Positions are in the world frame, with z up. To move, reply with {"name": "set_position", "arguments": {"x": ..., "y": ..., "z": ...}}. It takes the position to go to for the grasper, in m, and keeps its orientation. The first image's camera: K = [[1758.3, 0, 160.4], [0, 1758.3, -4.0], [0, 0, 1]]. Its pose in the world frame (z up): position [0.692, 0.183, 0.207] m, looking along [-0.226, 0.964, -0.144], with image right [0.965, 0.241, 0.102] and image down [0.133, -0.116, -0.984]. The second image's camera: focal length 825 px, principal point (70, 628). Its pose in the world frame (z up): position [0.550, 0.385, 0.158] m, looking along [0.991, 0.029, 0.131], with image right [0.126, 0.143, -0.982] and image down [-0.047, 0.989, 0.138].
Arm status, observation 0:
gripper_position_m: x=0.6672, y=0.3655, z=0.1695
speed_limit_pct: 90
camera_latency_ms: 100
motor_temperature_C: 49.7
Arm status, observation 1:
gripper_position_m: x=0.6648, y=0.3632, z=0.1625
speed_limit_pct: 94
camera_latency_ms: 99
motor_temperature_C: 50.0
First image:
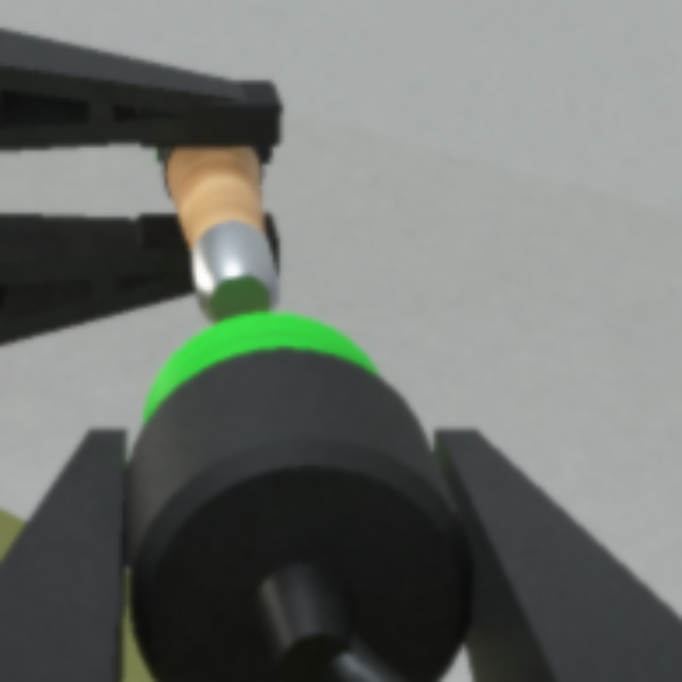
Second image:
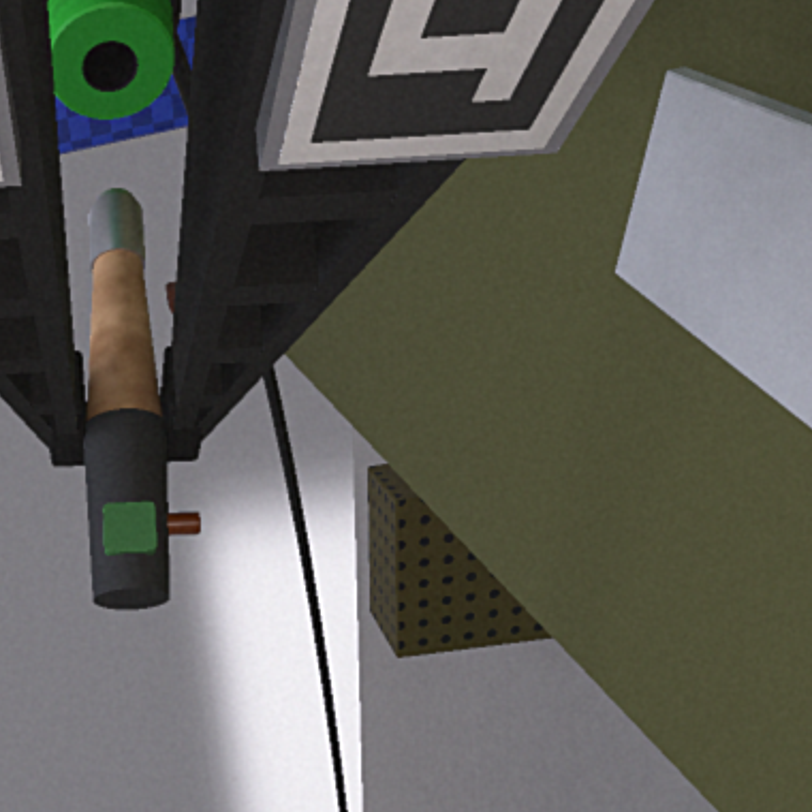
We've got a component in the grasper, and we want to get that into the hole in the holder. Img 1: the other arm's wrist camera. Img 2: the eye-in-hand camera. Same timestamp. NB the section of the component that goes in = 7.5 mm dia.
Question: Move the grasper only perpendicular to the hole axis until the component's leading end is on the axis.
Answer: {"name": "set_position", "arguments": {"x": 0.6648, "y": 0.3632, "z": 0.1625}}

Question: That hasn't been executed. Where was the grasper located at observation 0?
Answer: x=0.6672, y=0.3655, z=0.1695

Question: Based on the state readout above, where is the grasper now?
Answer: x=0.6648, y=0.3632, z=0.1625

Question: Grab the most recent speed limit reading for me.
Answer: 94%
